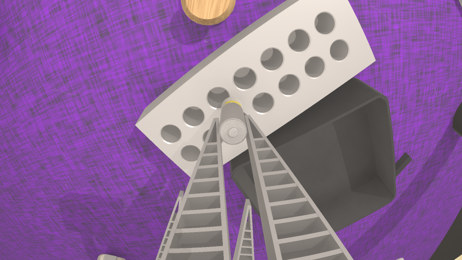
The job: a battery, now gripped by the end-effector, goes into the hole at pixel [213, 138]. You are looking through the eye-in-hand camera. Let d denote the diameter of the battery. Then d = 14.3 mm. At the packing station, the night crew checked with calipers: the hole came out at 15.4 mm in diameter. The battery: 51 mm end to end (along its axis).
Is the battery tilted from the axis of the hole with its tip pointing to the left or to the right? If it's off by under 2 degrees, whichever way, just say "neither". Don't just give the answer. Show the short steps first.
Tip at (231, 106)
50 mm back along its center line: (233, 132)
If it were straight, that would be at (238, 145)
The difference has a component of 5.0 px to the left
At about 1.97 px/mm, that's 5.0 / 1.97 = 2.5 mm
Its tail end leans asin(2.5 / 50) = 3° that way, so its tip points to the right
So: right
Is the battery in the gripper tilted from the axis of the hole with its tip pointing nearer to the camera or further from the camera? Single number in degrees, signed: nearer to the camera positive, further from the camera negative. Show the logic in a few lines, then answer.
If it were straight, the battery would be seen about 23° from end-on
It's seen about 15° from end-on
Its tail end leans 23 - 15 = 8° nearer to the camera, so its tip points further from the camera
So: -8
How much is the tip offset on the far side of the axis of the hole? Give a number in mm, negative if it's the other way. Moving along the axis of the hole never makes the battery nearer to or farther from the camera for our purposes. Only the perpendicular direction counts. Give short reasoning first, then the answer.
Tip at (231, 106), hole at (213, 138)
Gap along the axis ≈ 1.2 mm
Pushed straight in, it lands at (231, 106)
Its miss has a component of 30.6 px nearer to the camera
Scale that way ≈ 1.23 px/mm
Offset = 30.6 / 1.23 = 24.9 mm
So: -24.9
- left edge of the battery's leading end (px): (221, 107)
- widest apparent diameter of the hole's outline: 20 px
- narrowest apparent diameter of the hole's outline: 18 px
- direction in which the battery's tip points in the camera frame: [-0.01, -0.35, 0.94]
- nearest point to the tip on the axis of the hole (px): (213, 139)
